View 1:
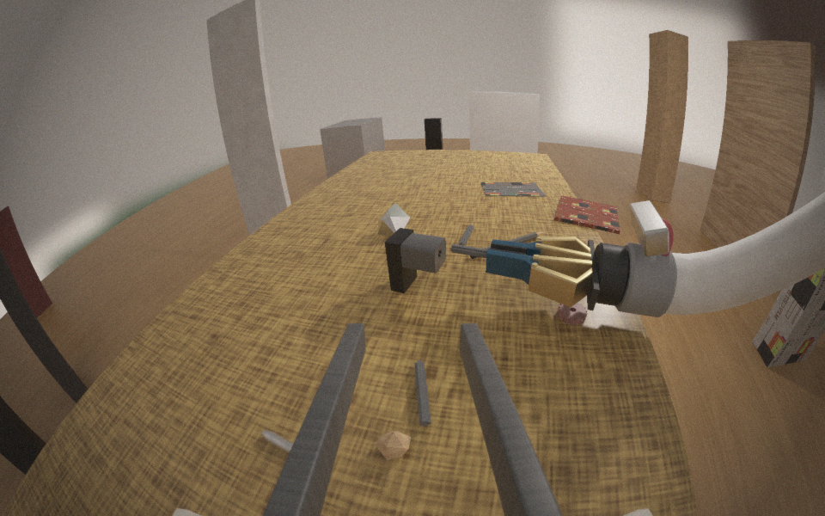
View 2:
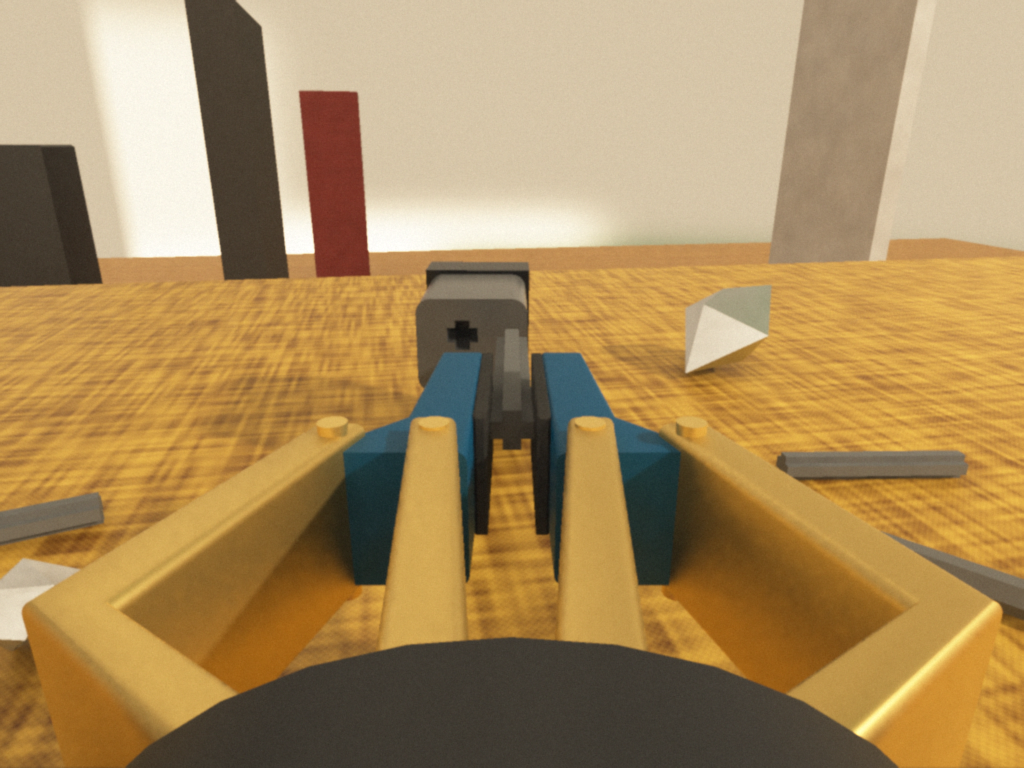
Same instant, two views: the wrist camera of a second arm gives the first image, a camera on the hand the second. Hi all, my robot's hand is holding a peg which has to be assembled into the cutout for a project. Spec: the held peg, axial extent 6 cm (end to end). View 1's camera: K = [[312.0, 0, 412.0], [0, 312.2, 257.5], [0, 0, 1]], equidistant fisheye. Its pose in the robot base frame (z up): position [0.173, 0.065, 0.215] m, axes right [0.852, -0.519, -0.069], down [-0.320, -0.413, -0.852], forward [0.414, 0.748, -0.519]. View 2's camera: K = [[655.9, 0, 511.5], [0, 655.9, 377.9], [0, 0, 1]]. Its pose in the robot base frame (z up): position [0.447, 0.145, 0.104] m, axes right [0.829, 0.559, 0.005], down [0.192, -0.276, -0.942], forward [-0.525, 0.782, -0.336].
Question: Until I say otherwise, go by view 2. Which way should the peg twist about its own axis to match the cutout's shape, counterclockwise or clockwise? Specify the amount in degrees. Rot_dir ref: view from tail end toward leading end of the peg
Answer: 0°
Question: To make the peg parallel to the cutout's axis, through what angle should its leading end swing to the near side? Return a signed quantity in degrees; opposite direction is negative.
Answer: 0
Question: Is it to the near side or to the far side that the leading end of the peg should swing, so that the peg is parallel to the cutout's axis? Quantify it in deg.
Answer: 0°
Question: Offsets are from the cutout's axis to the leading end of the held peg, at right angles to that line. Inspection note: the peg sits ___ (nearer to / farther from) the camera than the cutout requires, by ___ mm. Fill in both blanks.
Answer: Nearer to, 2 mm
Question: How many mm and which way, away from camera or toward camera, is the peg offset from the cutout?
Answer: 2 mm toward the camera.
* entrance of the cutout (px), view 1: x=439, y=253
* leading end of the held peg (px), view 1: x=452, y=248
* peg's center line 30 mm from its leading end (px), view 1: x=479, y=252
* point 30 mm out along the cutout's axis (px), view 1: x=467, y=258
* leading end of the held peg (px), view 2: x=511, y=343
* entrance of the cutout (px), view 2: x=462, y=335
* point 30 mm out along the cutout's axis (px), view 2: x=453, y=368
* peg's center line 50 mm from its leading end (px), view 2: x=511, y=411
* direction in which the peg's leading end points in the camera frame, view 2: [0.00, -0.34, 0.94]
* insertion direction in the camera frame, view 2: [0.00, -0.34, 0.94]
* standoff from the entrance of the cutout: 9 mm
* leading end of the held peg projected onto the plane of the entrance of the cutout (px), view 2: x=511, y=334
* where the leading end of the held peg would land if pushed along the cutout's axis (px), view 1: x=444, y=246
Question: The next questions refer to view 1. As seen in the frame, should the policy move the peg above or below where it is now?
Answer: Below
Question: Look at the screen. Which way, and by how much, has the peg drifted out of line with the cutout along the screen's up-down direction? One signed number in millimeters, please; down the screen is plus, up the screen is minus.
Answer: -8 mm
